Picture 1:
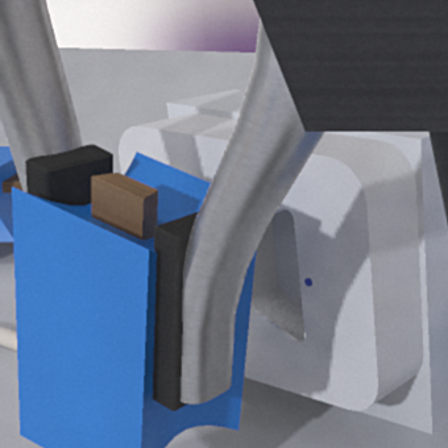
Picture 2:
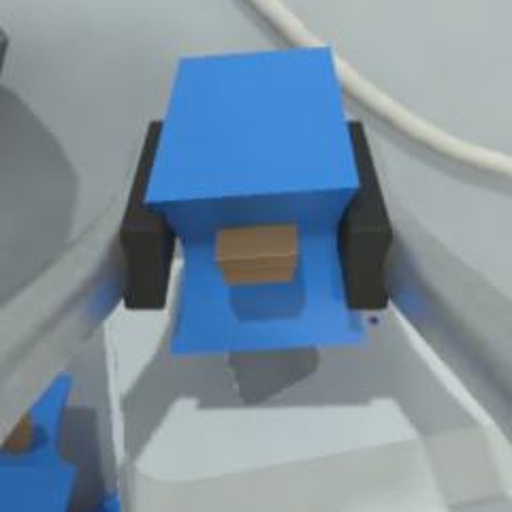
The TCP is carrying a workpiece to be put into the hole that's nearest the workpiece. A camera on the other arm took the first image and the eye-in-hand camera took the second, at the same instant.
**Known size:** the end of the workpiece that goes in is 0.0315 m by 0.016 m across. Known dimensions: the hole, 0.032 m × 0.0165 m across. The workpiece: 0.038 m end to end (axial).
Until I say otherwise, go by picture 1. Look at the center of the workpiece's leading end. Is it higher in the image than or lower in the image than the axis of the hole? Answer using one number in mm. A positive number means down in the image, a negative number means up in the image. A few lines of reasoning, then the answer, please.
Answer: Leading end at [223, 280], hole at [271, 272]
Gap along the axis ≈ 13.8 mm
Pushed straight in, it lands at [269, 260]
Its miss has a component of 11.3 px up in the image
Scale that way ≈ 4.37 px/mm
Offset = 11.3 / 4.37 = 2.6 mm
Answer: -2.6
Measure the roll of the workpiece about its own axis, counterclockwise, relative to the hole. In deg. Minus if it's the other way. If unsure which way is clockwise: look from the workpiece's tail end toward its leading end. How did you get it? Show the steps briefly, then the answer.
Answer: Across its leading end, its midline runs from [219, 336] to [228, 220]
Matched to the hole, that would run from [231, 341] to [215, 216]
So it's rolled about 14° clockwise
Answer: -14
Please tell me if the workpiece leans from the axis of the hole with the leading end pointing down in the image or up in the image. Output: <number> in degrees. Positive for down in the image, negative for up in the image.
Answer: -3
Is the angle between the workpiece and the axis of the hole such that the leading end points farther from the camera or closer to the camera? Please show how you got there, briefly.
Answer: If it were straight, the workpiece would be seen about 52° from end-on
It's seen about 48° from end-on
Its tail end leans 52 - 48 = 4° closer to the camera, so its leading end points farther from the camera
Answer: Farther
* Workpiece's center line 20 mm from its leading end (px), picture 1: [152, 314]
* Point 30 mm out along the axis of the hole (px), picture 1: [163, 319]
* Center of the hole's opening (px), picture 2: [267, 338]
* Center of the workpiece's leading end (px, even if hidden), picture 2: [271, 289]
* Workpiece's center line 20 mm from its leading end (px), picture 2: [262, 198]
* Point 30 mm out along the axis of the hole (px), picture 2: [268, 207]
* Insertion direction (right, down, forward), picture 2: [0.00, 0.93, 0.37]
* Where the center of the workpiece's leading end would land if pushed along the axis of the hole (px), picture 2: [270, 348]
